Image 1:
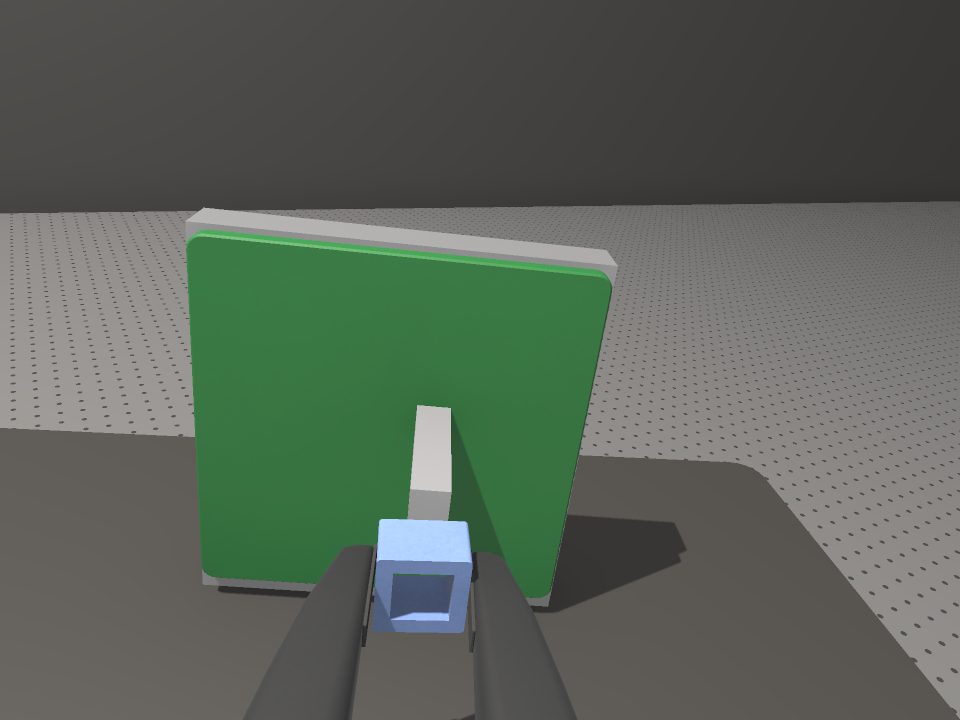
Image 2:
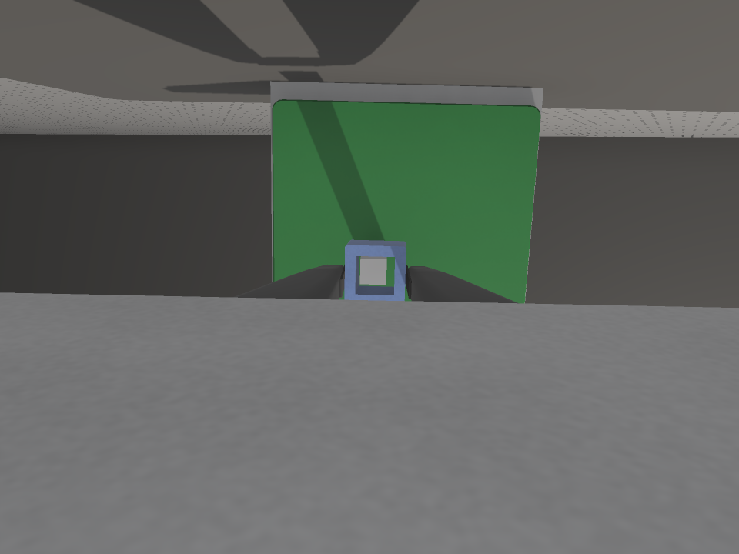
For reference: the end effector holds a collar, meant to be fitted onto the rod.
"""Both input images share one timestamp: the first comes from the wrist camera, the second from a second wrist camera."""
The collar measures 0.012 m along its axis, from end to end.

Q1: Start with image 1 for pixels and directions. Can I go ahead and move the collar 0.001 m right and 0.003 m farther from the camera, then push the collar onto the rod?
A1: Not yet. That move goes the wrong way. Tilt the collar's back end 3° left, pivoting on its leading end. Move the collar 0.001 m right and 0.003 m closer to the camera. Then push it straight on.
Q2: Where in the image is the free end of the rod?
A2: (429, 507)
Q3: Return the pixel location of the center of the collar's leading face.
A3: (420, 554)
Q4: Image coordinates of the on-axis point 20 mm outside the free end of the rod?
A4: (426, 569)
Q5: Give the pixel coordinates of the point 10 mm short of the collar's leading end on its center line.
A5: (421, 588)
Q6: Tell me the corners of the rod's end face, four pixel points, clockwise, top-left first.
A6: (410, 489), (451, 492), (447, 525), (407, 522)
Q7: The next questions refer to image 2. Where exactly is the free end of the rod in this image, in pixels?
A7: (373, 271)
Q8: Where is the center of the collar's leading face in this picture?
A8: (377, 268)
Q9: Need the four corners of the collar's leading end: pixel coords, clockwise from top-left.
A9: (349, 239), (406, 241), (404, 296), (348, 295)
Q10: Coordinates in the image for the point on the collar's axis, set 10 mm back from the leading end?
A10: (375, 274)
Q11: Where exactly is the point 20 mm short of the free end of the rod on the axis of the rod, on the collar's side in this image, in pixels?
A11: (372, 285)
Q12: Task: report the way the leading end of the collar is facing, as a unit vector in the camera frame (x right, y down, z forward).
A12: [0.07, -0.19, 0.98]
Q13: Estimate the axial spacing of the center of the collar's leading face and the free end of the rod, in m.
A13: 0.011 m
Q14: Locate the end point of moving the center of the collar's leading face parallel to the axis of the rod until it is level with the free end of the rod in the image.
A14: (377, 261)
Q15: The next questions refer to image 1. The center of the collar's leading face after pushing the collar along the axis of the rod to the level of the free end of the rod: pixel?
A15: (422, 520)
